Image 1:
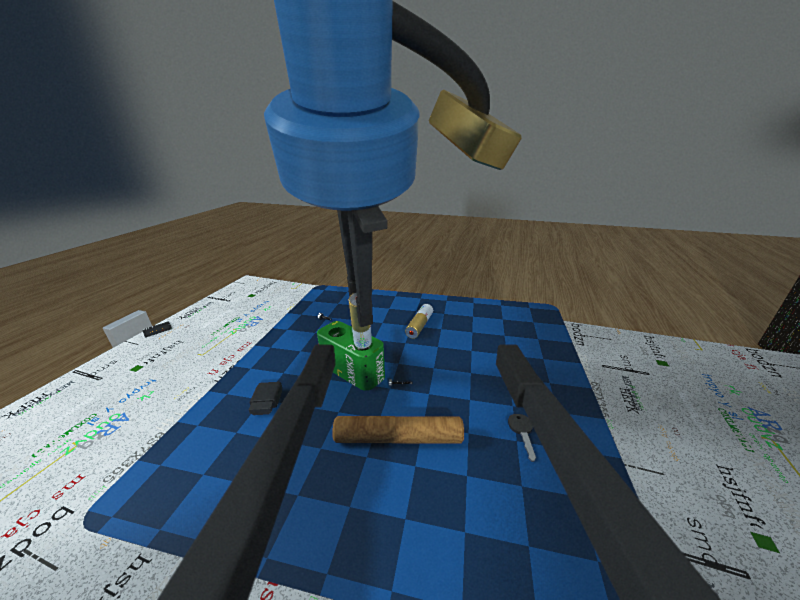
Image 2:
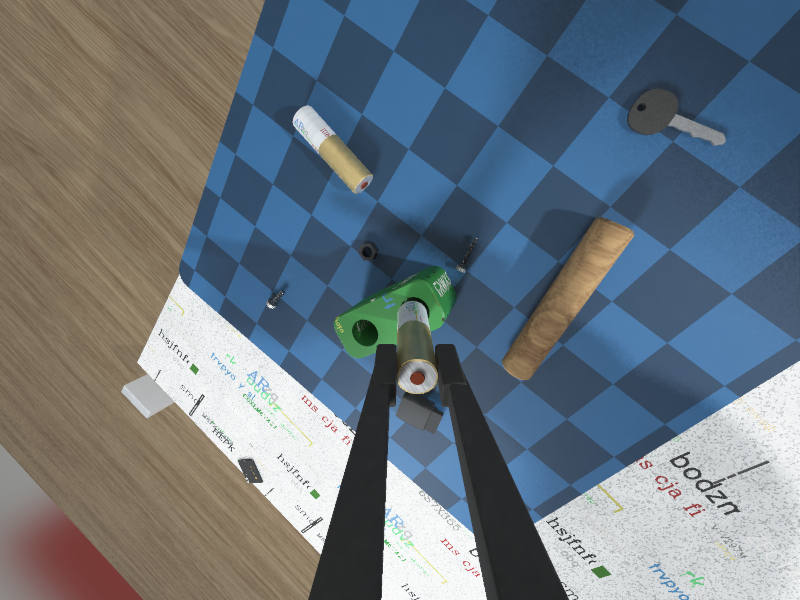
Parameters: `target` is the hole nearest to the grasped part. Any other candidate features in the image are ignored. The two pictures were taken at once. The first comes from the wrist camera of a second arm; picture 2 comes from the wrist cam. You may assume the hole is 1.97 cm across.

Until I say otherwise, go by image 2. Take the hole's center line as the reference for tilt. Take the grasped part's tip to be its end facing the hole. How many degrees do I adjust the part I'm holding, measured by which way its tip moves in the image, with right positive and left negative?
19.1°
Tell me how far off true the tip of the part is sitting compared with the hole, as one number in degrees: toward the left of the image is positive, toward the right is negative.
19.1°
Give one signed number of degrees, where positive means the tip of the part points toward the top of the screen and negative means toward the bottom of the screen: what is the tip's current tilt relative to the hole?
5.0
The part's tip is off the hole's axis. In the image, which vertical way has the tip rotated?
Up
